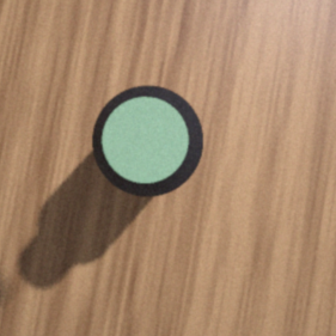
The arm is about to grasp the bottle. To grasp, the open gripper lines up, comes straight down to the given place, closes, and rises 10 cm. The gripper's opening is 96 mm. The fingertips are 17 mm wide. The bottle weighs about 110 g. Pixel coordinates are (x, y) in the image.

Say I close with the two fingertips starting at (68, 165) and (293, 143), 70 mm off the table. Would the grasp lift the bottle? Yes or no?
Yes
